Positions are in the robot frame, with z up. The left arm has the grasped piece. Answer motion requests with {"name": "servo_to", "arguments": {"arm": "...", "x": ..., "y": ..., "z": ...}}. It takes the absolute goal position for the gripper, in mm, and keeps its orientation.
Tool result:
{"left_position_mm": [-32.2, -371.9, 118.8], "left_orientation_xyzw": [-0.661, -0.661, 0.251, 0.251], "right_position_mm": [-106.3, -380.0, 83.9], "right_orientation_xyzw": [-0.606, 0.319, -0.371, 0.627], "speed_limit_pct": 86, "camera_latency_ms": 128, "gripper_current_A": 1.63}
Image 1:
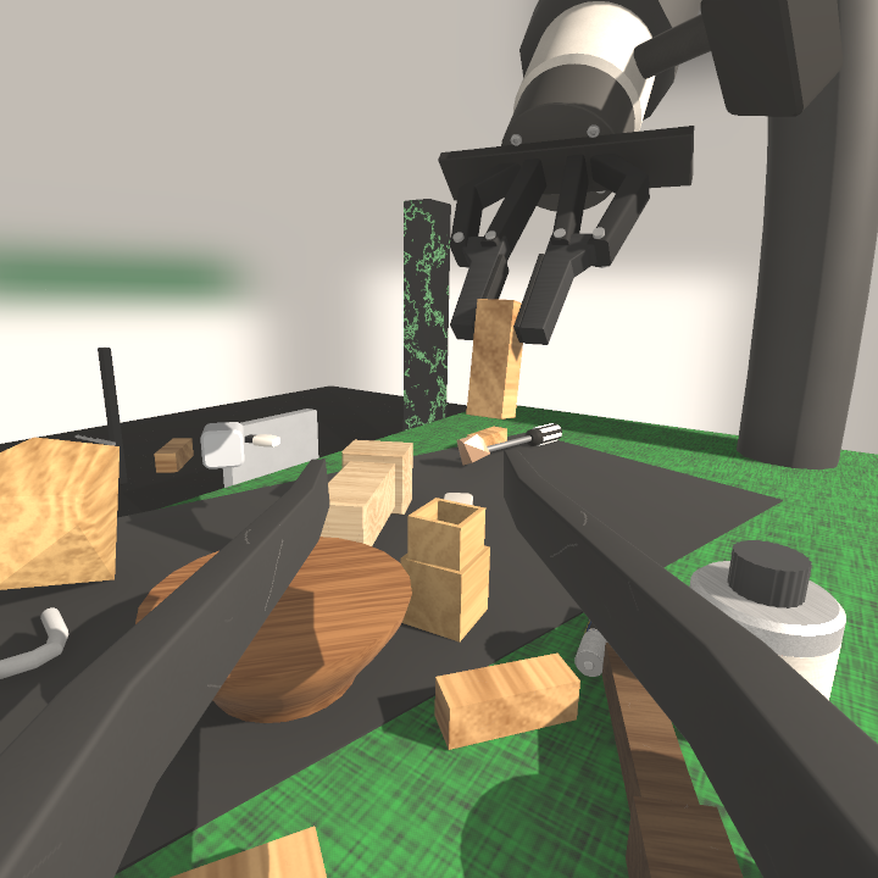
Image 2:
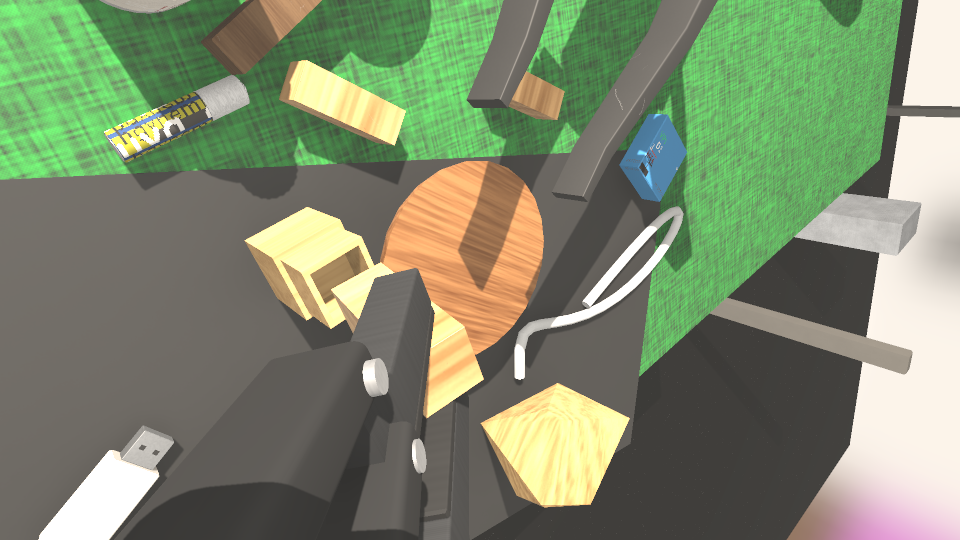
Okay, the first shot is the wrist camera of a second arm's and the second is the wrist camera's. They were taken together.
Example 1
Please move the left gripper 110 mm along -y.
{"name": "servo_to", "arguments": {"arm": "left", "x": -32.2, "y": -481.9, "z": 118.8}}
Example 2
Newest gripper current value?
1.63 A
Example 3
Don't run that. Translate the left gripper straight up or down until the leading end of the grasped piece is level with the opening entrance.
{"name": "servo_to", "arguments": {"arm": "left", "x": -32.2, "y": -371.9, "z": 78.9}}
